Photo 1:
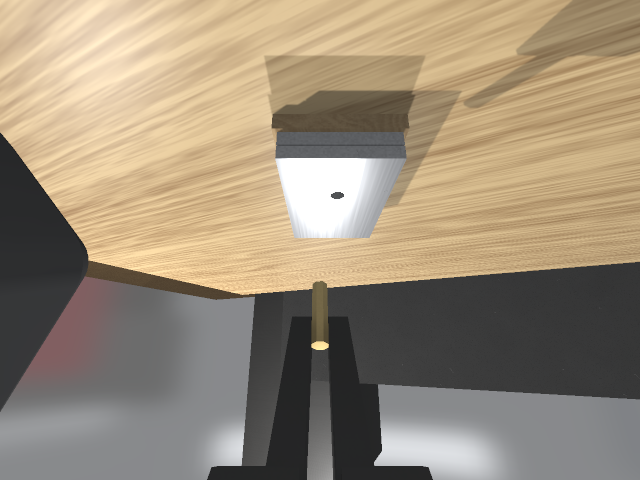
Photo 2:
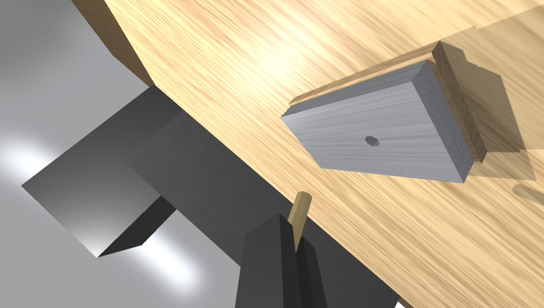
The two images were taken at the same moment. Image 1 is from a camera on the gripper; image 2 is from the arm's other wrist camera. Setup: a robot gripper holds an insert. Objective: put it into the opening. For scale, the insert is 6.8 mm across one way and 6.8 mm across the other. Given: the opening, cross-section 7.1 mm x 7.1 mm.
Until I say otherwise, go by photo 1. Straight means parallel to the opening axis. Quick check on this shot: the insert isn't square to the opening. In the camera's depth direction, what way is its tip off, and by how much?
Away from the camera, 27°
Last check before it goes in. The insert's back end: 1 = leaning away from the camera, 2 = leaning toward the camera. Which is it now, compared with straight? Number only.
2
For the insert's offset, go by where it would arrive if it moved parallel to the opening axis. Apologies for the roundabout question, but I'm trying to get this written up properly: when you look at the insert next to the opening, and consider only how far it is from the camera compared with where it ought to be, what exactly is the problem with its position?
It's too far from the camera
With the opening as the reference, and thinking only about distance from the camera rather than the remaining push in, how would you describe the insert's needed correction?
Closer to the camera
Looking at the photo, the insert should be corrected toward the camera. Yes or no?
Yes
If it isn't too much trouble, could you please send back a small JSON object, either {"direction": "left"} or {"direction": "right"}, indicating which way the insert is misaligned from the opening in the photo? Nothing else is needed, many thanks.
{"direction": "left"}
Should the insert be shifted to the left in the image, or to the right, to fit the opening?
It should be shifted to the right.
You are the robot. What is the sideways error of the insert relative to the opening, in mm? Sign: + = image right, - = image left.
-9.0 mm
